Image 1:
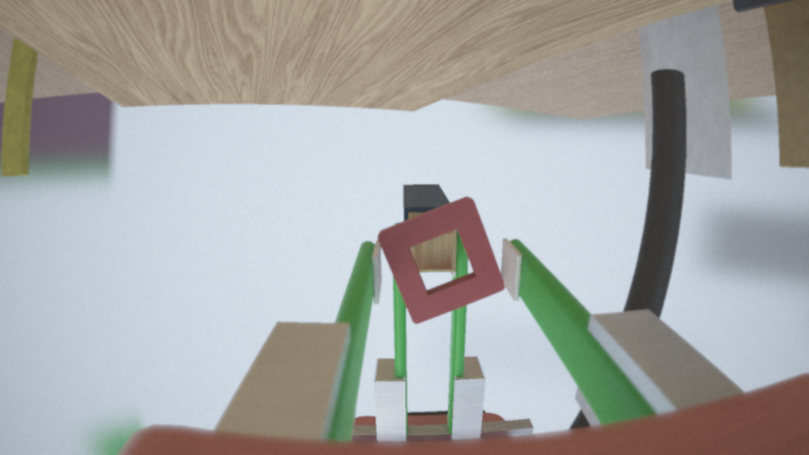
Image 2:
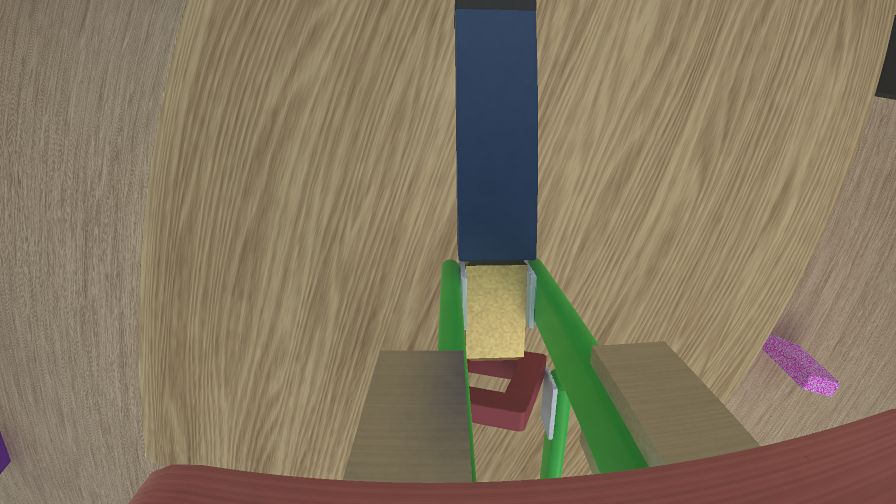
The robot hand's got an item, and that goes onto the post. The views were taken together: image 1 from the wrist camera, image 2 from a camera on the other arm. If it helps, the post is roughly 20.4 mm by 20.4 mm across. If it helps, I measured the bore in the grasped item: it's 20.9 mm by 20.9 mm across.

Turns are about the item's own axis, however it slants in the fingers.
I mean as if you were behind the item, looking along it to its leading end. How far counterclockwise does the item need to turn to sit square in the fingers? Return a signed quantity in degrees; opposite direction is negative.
-21
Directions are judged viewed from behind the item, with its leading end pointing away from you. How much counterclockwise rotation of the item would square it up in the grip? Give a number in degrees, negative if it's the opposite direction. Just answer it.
-21
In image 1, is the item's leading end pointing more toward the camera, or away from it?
away
